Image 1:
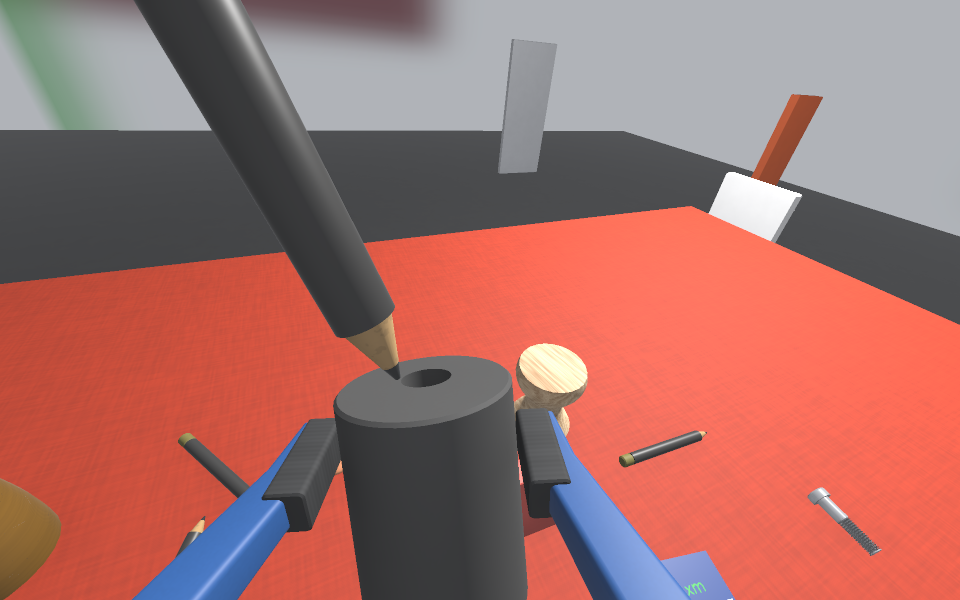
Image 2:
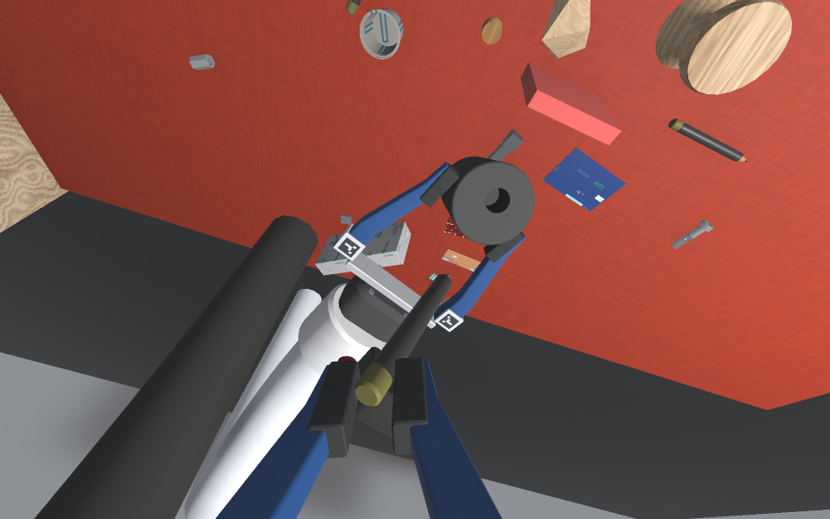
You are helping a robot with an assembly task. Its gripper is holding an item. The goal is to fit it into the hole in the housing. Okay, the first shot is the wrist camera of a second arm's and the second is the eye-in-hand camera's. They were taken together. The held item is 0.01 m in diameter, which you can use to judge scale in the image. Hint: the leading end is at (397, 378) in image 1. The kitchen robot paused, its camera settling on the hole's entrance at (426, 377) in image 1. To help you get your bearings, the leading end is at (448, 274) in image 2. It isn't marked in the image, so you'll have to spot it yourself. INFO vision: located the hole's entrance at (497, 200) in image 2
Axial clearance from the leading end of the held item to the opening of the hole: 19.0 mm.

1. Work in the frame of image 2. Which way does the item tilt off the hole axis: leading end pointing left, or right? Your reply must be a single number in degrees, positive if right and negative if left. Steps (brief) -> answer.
Leading end at (448, 274)
50 mm back along its center line: (421, 314)
If it were straight, that would be at (461, 316)
The difference has a component of 39.5 px left
At about 2.13 px/mm, that's 39.5 / 2.13 = 18.5 mm
Its back end leans asin(18.5 / 50) = 22° that way, so its leading end points right
So: 22

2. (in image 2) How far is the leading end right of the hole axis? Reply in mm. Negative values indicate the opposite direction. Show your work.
Leading end at (448, 274), hole at (497, 200)
Gap along the axis ≈ 19.0 mm
Pushed straight in, it lands at (445, 262)
Its miss has a component of 48.7 px left
Scale that way ≈ 1.54 px/mm
Offset = 48.7 / 1.54 = 31.6 mm
So: -31.6

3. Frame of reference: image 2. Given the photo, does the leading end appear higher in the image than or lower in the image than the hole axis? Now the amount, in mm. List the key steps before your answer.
Leading end at (448, 274), hole at (497, 200)
Gap along the axis ≈ 19.0 mm
Pushed straight in, it lands at (445, 262)
Its miss has a component of 61.9 px down in the image
Scale that way ≈ 1.5 px/mm
Offset = 61.9 / 1.5 = 41.3 mm
So: 41.3 mm lower

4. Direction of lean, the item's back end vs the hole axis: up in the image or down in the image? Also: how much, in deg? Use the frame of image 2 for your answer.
1° down
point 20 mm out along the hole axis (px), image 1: (419, 315)
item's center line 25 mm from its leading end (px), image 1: (324, 244)
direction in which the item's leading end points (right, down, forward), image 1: [0.33, 0.86, 0.39]
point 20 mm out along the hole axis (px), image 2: (506, 206)
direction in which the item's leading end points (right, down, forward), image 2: [0.34, -0.33, 0.88]
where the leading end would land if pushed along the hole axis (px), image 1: (410, 480)
